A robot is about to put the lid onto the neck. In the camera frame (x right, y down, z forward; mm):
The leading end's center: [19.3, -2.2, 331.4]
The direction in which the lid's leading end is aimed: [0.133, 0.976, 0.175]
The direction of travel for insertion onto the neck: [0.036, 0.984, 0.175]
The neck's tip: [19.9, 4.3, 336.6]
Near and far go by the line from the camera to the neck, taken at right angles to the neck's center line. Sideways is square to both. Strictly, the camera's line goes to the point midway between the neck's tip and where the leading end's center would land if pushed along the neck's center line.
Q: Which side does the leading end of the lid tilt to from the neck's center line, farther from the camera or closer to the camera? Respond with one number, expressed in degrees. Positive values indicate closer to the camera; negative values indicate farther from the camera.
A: 0

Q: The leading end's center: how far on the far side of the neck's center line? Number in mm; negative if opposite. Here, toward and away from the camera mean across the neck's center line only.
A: -4.0

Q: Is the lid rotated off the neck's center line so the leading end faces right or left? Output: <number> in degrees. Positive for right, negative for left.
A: 6
